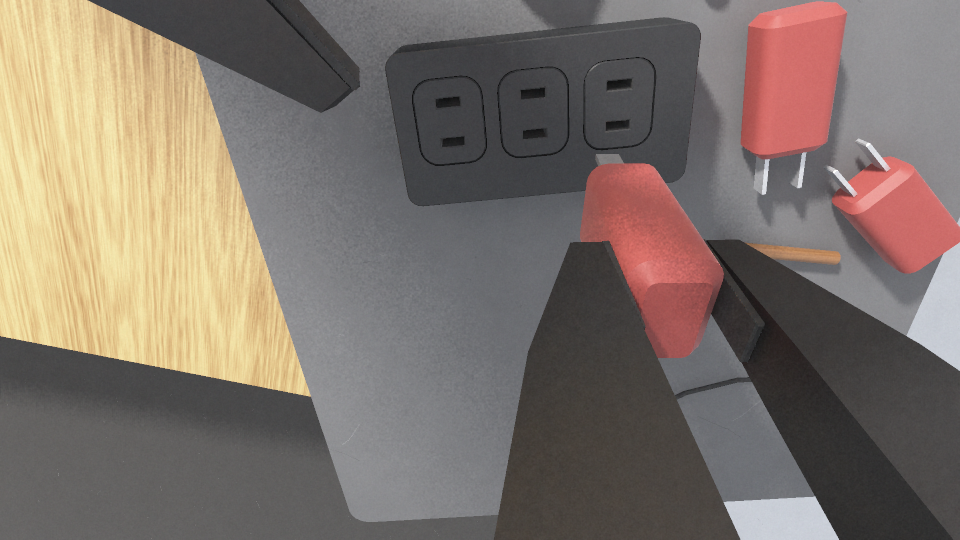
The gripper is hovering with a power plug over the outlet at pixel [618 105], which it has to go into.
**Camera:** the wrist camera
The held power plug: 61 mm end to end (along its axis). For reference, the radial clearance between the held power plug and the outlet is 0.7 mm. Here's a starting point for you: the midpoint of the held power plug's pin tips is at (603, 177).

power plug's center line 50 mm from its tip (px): (653, 285)
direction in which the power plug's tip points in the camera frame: [0.00, -0.59, 0.81]
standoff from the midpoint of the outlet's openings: 28 mm
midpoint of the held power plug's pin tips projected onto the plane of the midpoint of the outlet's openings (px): (584, 147)
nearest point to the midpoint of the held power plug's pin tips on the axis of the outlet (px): (644, 129)

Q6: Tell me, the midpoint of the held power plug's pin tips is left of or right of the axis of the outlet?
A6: left

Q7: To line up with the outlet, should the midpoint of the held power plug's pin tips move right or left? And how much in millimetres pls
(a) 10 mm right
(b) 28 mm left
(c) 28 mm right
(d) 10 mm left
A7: a

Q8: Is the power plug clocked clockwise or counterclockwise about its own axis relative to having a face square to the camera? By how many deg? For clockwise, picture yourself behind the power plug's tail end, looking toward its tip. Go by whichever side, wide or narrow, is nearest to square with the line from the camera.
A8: clockwise, 29.2°

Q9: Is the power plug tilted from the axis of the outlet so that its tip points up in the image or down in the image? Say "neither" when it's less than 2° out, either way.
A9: up

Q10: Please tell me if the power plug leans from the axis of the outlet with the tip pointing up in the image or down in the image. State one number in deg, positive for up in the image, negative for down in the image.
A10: 5.7

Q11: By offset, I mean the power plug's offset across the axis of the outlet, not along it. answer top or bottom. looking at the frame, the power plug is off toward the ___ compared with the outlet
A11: bottom

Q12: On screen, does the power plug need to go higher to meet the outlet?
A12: Yes

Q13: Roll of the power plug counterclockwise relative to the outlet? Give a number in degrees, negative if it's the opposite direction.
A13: -5.2

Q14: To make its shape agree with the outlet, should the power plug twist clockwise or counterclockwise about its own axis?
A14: counterclockwise
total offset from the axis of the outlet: 17 mm
